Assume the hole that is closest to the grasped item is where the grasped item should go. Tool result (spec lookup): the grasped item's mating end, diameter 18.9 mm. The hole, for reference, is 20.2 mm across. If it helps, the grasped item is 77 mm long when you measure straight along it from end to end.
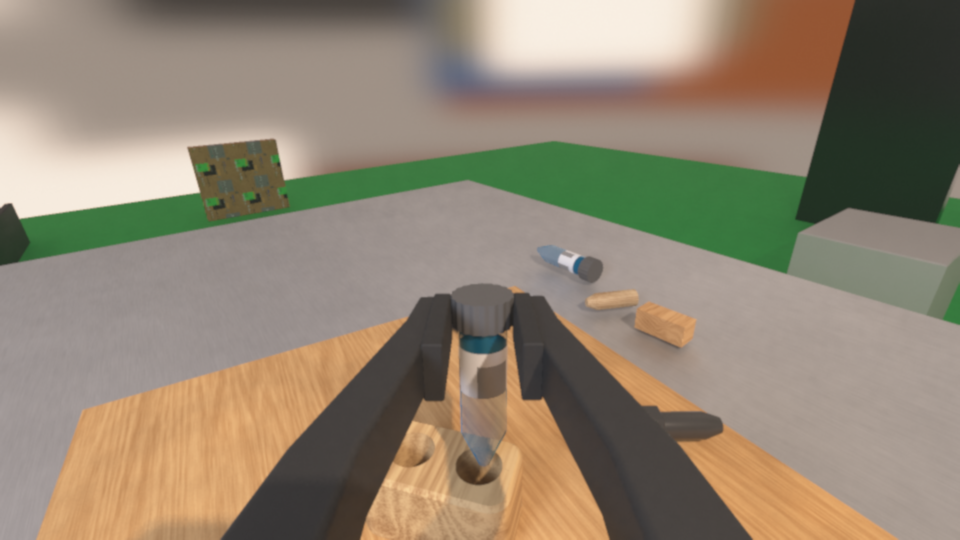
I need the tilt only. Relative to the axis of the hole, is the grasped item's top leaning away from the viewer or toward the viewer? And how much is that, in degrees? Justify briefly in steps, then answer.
If it were straight, the grasped item would be seen about 43° from end-on
It's seen about 48° from end-on
Its top leans 48 - 43 = 5° away from the viewer, so its tip points toward the viewer
Answer: Away, 5°

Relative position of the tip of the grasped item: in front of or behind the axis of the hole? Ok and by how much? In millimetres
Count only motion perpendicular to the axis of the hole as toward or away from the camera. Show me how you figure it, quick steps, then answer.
Tip at (484, 462), hole at (479, 465)
Gap along the axis ≈ 0.4 mm
Pushed straight in, it lands at (484, 463)
Its miss has a component of 2.0 px away from the viewer
Scale that way ≈ 1.89 px/mm
Offset = 2.0 / 1.89 = 1.1 mm
Answer: Behind, 1.1 mm

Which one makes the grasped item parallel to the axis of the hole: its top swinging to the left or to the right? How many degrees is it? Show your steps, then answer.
Tip at (484, 462)
50 mm back along its center line: (483, 358)
If it were straight, that would be at (481, 365)
The difference has a component of 2.2 px to the right
At about 2.6 px/mm, that's 2.2 / 2.6 = 0.8 mm
Its top leans asin(0.8 / 50) = 1° that way, so its tip points to the left
Answer: Left, 1°

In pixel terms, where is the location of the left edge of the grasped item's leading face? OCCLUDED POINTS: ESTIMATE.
(478, 462)

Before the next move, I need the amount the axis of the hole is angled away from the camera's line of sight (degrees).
42°

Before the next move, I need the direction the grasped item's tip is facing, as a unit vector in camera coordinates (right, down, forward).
[0.01, 0.95, 0.32]

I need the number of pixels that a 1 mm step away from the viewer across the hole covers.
1.9
